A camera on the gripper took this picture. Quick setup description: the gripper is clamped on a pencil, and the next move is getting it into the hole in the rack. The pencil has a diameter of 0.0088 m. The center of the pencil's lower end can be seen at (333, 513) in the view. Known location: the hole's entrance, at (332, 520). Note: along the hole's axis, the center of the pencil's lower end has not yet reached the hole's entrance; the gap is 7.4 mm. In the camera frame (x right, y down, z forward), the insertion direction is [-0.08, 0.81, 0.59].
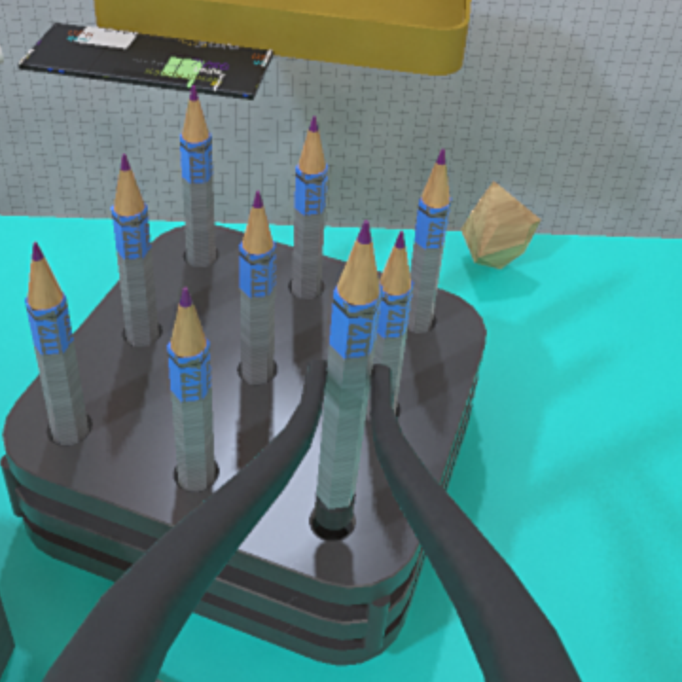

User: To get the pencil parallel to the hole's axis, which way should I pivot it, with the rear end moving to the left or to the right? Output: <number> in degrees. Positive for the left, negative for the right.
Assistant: 1
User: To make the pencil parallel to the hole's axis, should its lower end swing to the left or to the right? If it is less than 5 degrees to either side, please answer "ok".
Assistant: ok
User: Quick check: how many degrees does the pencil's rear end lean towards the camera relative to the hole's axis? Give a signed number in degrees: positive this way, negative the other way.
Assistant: 3
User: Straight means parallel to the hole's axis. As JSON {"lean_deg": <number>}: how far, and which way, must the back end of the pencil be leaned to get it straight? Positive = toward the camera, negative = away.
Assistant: {"lean_deg": -3}
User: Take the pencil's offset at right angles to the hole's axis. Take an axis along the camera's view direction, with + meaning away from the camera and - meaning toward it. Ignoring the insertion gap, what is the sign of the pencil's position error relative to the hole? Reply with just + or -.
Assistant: -
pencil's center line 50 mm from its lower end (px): (349, 371)
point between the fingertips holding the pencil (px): (349, 368)
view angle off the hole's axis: 33 degrees
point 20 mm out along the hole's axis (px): (336, 467)
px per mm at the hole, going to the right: 4.3
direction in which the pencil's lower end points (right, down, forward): [-0.09, 0.78, 0.62]
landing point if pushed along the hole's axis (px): (331, 532)
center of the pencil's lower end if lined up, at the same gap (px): (334, 501)
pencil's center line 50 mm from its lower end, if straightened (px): (346, 362)
